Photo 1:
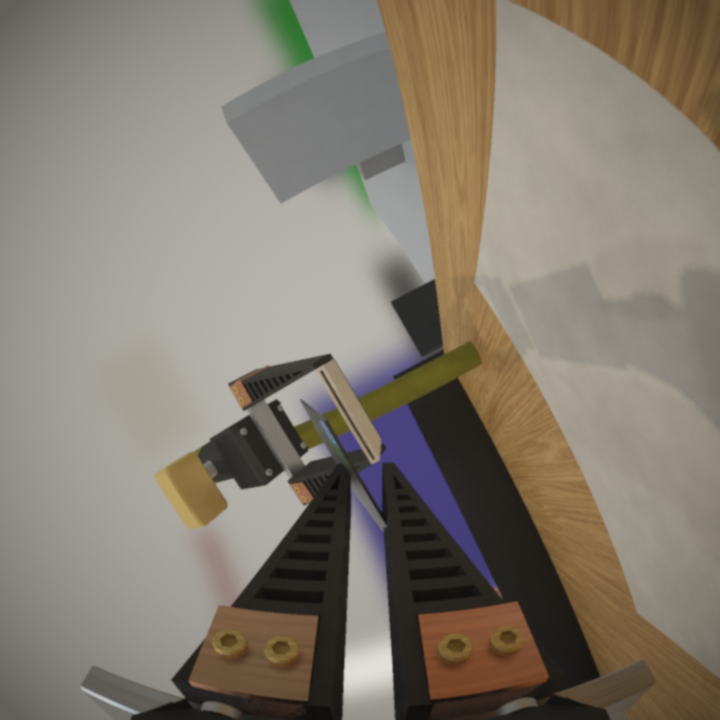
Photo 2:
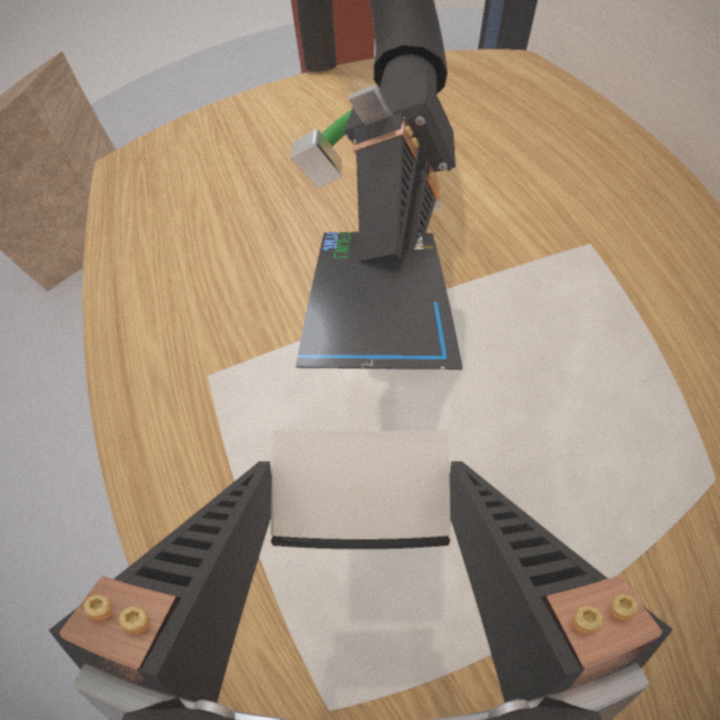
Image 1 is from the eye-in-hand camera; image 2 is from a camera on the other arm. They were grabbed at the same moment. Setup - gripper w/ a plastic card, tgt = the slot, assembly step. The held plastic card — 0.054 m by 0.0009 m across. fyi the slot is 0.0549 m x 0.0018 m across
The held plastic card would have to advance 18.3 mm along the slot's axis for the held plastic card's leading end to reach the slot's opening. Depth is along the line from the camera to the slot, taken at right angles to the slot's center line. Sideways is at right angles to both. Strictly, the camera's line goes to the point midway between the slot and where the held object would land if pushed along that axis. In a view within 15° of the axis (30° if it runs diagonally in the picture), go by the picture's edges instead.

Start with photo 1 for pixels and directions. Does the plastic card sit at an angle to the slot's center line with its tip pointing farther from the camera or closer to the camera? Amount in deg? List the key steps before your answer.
Tip at (328, 447)
50 mm back along its center line: (349, 475)
If it were straight, that would be at (304, 494)
The difference has a component of 32.8 px closer to the camera
At about 2.53 px/mm, that's 32.8 / 2.53 = 13.0 mm
Its rear end leans asin(13.0 / 50) = 15° that way, so its tip points farther from the camera
So: Farther, 15°

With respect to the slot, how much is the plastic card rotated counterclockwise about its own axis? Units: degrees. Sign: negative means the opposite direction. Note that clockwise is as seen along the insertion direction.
-2

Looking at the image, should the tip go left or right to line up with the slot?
Right

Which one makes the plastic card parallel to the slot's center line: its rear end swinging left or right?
Left

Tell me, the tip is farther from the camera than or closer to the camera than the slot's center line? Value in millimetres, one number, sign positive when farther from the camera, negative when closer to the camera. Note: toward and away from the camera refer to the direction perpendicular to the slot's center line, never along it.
13.3

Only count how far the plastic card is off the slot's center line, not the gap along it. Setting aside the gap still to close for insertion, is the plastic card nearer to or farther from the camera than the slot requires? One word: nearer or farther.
farther

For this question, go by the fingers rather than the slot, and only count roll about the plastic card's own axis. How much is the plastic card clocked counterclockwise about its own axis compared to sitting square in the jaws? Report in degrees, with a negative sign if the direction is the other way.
28
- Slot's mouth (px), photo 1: (347, 416)
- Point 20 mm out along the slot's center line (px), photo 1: (343, 426)
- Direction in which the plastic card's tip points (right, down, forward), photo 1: [-0.23, 0.05, 0.97]
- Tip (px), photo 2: (379, 368)
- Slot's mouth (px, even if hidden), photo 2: (360, 432)
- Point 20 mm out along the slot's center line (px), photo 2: (360, 375)
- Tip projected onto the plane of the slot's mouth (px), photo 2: (380, 425)
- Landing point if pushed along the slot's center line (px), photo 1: (334, 436)

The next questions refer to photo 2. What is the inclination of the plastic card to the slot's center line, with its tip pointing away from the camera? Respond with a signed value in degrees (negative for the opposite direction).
-20
